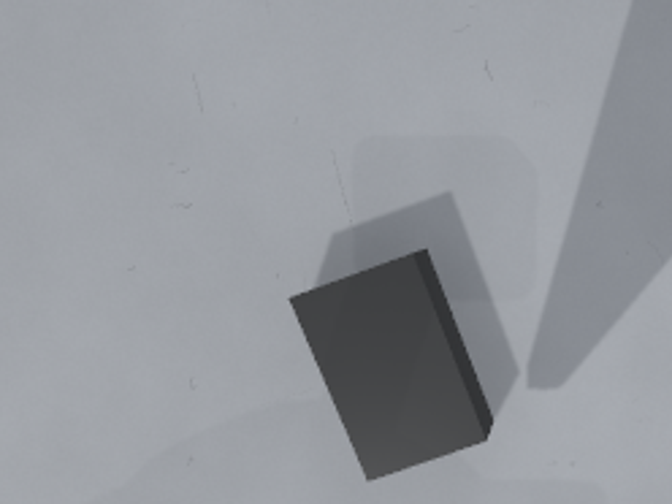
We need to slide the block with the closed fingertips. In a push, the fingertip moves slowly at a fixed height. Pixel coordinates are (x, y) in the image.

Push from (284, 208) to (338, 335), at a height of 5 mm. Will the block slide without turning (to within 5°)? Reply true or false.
false
